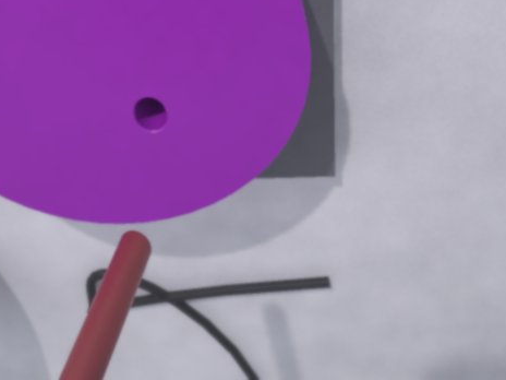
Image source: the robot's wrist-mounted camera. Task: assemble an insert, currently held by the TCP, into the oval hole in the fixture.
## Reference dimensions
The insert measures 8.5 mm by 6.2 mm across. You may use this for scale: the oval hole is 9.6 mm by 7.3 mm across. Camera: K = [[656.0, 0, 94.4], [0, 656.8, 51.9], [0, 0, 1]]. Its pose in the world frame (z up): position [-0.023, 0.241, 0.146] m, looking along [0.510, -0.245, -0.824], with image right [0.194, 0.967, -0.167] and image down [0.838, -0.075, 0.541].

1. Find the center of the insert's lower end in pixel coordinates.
(135, 246)
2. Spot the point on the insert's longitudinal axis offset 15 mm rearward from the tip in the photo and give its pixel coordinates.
(108, 311)
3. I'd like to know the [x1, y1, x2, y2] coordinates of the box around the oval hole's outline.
[134, 98, 166, 131]
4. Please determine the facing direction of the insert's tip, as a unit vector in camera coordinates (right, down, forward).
[0.35, -0.50, 0.79]
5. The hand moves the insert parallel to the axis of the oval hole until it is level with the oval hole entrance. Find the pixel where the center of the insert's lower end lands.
(152, 132)
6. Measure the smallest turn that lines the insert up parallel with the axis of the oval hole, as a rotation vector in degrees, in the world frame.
[-11, 3, 0]
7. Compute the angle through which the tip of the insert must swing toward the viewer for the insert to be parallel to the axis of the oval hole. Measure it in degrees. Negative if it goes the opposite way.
-0.1
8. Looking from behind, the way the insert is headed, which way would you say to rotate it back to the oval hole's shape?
Counterclockwise.
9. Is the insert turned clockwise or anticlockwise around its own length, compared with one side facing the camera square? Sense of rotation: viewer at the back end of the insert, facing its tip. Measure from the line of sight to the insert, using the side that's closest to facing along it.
anticlockwise
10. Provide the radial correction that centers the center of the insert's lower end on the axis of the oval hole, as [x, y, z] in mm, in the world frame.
[-4.9, 0.2, 0.0]
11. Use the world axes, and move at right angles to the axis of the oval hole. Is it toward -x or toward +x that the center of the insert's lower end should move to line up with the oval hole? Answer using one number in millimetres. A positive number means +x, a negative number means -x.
-4.9
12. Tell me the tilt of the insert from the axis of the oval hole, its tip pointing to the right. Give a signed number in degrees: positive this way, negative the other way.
11.0
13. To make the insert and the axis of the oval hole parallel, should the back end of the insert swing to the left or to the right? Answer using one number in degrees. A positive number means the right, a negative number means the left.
11.0
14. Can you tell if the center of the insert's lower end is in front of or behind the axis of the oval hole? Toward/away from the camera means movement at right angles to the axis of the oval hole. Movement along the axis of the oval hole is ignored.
behind
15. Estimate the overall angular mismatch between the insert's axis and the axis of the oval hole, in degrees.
11.0
